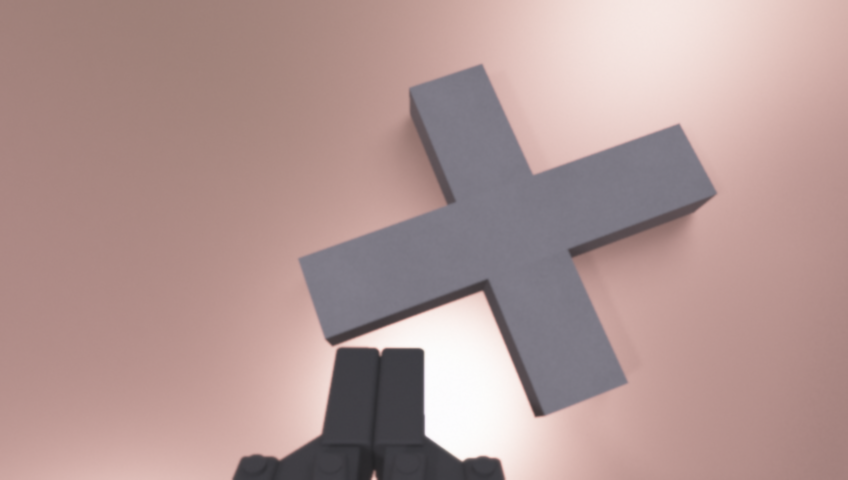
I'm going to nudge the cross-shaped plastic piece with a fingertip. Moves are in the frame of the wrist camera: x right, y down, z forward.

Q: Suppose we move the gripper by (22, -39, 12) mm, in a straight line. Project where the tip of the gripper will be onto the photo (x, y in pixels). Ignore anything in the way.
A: (463, 214)

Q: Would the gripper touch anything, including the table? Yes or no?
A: Yes
